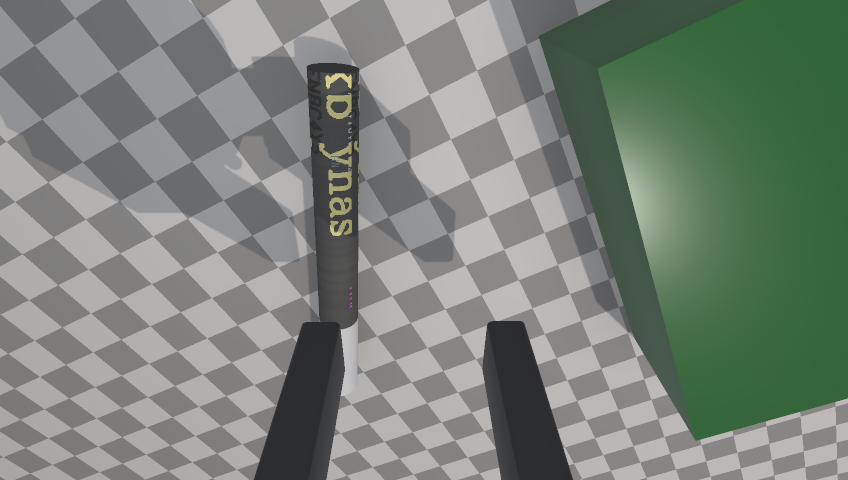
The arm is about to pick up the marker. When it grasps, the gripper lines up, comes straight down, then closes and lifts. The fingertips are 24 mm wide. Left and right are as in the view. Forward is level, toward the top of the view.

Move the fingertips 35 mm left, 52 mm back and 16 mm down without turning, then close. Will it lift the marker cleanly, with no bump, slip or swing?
No

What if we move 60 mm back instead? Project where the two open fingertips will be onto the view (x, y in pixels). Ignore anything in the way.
(356, 453) and (473, 452)

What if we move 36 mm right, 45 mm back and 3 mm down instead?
(446, 420) and (565, 419)

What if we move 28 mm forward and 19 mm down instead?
(343, 246) and (482, 246)

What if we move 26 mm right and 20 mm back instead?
(419, 385) and (550, 384)

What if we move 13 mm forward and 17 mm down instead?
(346, 285) and (480, 284)
